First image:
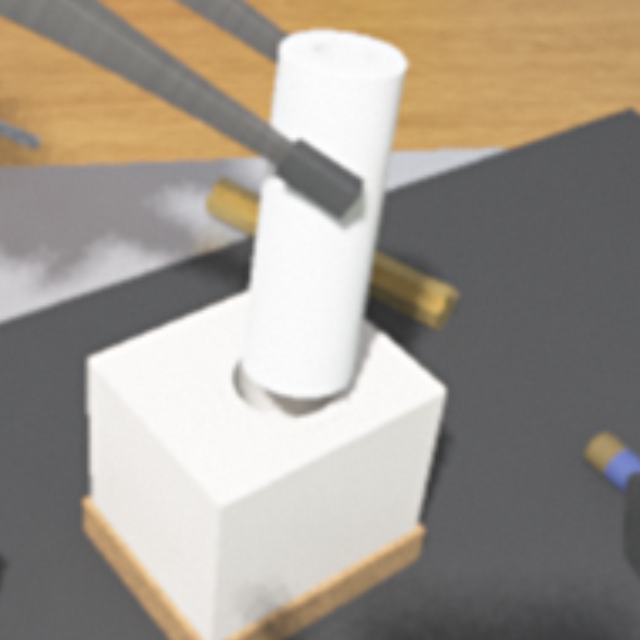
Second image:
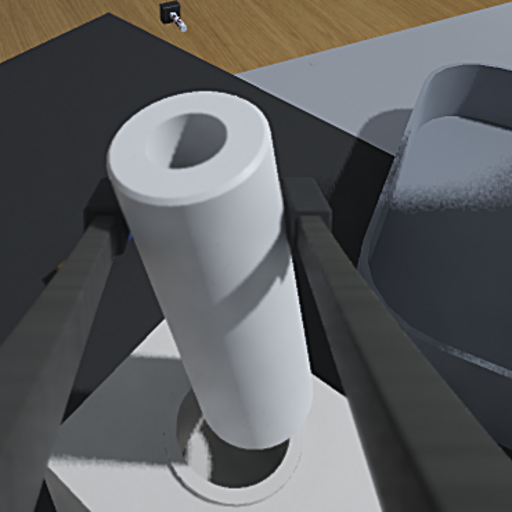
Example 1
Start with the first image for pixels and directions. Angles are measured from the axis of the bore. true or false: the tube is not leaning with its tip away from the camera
true
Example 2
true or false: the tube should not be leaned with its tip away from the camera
false
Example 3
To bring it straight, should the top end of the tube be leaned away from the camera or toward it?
Lean it 10.6 degrees toward the camera.
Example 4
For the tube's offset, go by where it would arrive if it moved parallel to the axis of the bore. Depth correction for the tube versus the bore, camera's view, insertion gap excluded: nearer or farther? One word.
farther
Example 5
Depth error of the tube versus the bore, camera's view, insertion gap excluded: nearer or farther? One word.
nearer
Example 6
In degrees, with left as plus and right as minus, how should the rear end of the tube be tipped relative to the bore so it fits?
+1.6°
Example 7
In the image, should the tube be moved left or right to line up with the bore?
Left
